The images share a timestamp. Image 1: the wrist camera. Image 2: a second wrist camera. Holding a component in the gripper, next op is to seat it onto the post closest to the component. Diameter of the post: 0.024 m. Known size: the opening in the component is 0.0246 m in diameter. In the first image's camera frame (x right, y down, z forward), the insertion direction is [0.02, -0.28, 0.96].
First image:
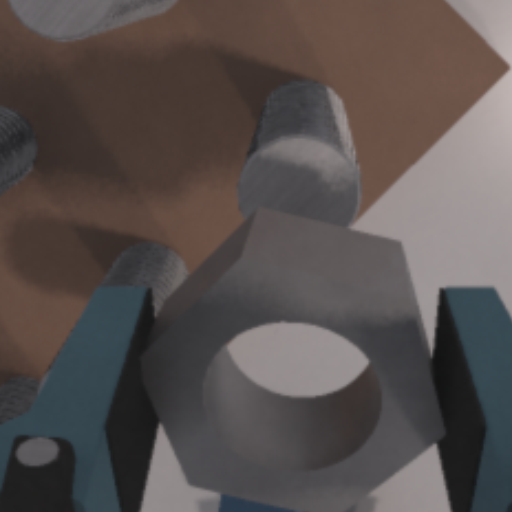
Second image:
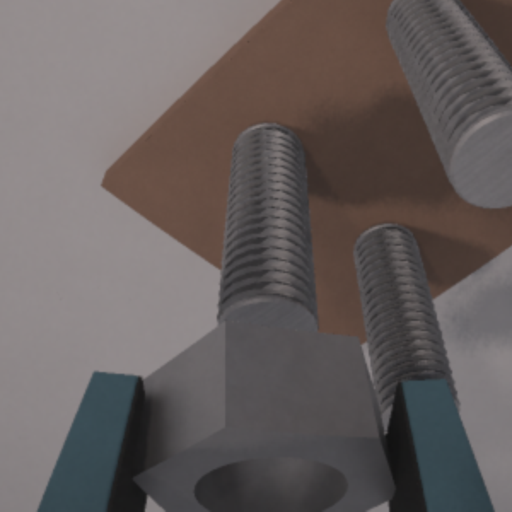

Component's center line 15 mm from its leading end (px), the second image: (269, 465)
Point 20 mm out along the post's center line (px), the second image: (267, 405)
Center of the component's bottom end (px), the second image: (265, 395)
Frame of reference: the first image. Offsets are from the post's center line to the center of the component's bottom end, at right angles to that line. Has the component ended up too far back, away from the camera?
Yes
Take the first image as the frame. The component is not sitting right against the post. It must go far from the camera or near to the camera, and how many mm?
Near to the camera, by 14.8 mm.
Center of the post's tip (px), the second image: (267, 333)
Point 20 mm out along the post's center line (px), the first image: (297, 230)
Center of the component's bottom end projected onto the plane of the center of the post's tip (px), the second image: (265, 289)
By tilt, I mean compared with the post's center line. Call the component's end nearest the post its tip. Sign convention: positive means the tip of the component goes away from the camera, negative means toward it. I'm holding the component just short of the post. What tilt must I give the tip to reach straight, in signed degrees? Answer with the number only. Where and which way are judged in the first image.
2
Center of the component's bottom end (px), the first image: (300, 332)
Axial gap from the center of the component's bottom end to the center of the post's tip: 27.3 mm
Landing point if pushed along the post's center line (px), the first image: (302, 269)
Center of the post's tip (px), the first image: (299, 195)
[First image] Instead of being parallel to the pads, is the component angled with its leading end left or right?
Right
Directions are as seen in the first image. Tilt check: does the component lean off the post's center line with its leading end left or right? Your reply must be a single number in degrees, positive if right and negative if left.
+3
